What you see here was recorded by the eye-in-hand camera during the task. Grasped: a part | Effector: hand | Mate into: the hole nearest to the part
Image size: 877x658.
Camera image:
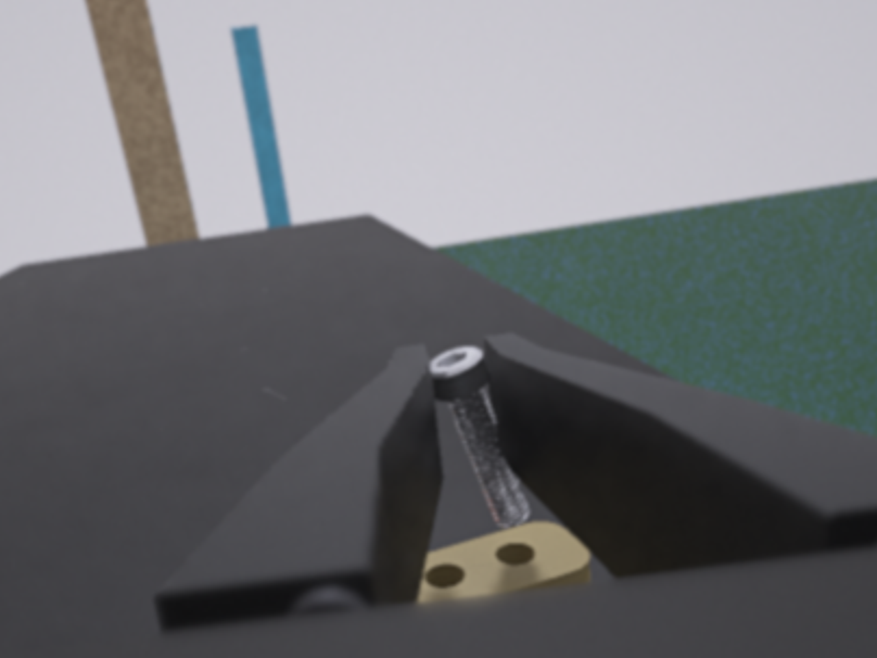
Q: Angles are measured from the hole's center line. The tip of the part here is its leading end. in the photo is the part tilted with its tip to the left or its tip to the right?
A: right
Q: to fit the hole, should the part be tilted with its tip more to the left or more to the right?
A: left
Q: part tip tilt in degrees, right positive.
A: 14
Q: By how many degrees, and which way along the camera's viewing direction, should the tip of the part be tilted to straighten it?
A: 3° toward the camera
